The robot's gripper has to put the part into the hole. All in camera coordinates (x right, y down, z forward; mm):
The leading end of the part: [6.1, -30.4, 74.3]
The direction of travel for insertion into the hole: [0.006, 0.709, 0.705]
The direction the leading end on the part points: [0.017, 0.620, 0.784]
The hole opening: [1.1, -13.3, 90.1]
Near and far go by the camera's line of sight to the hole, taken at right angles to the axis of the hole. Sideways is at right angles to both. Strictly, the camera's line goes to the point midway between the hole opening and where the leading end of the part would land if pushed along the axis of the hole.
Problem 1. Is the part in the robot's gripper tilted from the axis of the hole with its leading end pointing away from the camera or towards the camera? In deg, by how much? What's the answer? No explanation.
Away, 7°
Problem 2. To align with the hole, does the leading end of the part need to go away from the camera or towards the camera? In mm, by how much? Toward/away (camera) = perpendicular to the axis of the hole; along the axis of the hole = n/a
Towards, 1.1 mm
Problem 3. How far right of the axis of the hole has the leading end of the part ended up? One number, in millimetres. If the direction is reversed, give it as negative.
5.1
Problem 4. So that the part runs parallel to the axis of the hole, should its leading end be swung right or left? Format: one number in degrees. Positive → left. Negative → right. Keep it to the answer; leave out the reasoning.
0
